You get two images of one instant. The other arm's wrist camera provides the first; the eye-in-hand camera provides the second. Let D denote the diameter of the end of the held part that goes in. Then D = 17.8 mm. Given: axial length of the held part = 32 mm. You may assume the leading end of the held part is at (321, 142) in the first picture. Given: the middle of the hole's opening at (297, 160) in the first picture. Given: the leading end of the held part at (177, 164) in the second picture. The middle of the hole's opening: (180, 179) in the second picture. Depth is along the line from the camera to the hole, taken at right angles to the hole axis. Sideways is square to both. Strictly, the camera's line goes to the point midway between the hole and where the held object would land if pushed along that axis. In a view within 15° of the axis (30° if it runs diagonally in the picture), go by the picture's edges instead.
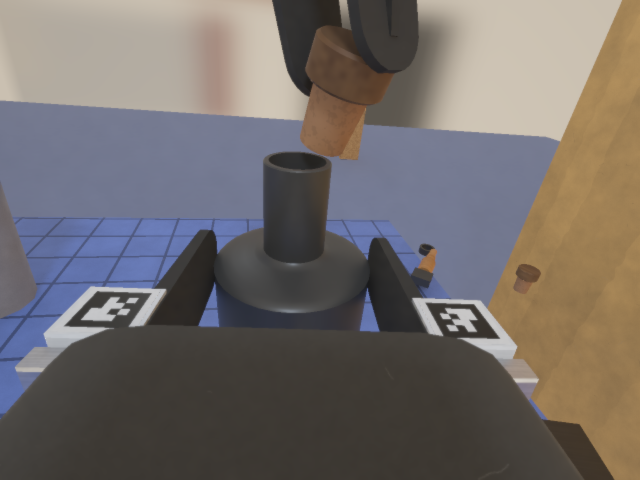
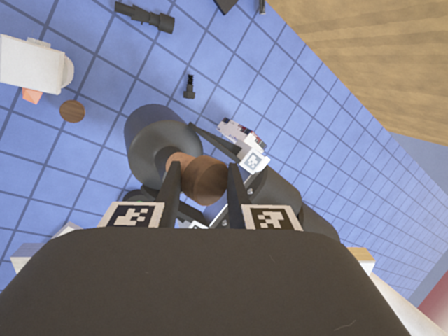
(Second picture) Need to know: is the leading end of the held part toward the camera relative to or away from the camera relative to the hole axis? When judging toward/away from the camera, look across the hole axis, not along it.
toward

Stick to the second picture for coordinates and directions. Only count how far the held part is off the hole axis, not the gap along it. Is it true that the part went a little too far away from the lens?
No

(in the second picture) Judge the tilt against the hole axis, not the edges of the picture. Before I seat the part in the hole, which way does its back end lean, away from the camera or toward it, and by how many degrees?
Away from the camera, by 8.5 degrees.

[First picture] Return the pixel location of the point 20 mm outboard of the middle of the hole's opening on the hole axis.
(300, 93)

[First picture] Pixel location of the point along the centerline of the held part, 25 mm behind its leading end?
(349, 70)

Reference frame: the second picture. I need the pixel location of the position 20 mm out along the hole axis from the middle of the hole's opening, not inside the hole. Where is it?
(188, 195)

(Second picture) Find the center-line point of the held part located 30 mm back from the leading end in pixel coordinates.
(210, 182)

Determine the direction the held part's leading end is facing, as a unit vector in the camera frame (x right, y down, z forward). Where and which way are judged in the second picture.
[-0.69, -0.31, 0.65]

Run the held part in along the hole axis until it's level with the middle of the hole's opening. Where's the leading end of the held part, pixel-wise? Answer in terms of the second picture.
(175, 162)

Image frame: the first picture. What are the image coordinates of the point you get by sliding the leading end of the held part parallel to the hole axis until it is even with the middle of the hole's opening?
(321, 153)

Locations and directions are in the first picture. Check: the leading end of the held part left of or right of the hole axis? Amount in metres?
right, 0.0076 m

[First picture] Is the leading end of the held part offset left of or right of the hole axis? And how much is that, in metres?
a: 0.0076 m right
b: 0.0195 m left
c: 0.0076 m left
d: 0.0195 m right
a
